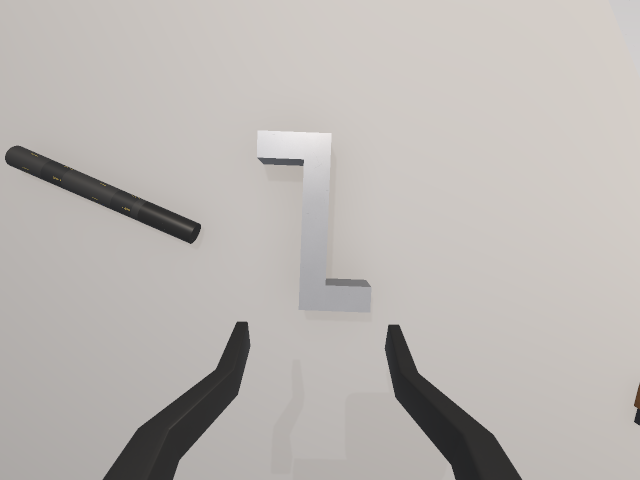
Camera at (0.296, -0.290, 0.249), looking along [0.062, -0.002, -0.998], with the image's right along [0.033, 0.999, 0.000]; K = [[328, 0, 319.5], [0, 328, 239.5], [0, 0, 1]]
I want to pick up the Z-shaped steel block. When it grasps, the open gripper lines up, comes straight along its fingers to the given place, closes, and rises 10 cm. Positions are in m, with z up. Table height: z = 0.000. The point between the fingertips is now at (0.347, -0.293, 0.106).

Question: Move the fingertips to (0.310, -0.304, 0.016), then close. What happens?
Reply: It's held firmly, and lifts cleanly.

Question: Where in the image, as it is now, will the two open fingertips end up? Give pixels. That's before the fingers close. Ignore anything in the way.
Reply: (258, 239) and (344, 241)

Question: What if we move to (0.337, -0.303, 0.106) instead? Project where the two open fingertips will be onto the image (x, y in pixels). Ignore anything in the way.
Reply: (224, 313) and (362, 315)

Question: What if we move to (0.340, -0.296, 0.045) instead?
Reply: (264, 289) and (361, 290)

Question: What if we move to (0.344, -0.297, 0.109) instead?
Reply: (236, 330) and (377, 333)

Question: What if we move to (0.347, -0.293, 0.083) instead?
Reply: (258, 319) and (377, 321)

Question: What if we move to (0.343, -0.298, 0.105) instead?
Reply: (237, 326) and (374, 329)

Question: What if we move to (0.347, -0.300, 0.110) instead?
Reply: (229, 338) and (370, 341)

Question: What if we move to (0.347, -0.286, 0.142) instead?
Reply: (244, 372) and (427, 375)

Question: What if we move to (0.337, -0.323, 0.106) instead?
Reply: (178, 314) and (316, 317)
